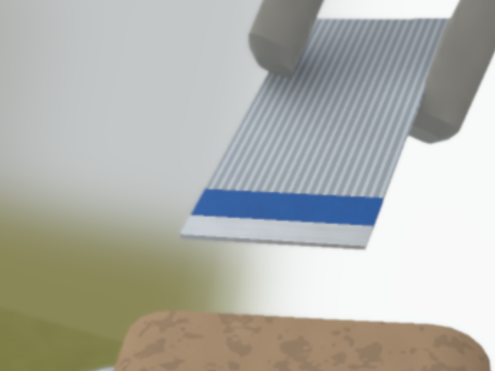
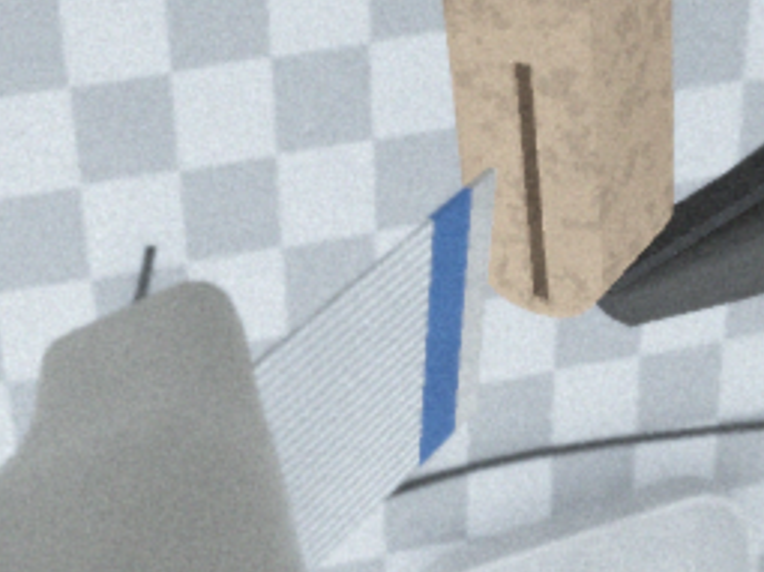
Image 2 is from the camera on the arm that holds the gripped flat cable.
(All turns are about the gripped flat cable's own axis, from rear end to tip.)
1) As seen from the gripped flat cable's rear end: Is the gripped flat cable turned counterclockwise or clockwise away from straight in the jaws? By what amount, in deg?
28° clockwise

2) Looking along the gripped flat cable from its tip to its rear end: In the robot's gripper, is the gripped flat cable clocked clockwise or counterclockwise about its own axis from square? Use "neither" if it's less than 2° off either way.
Counterclockwise

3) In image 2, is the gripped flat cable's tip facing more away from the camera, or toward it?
Away

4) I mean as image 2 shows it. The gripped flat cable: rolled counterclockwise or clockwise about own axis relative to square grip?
Clockwise
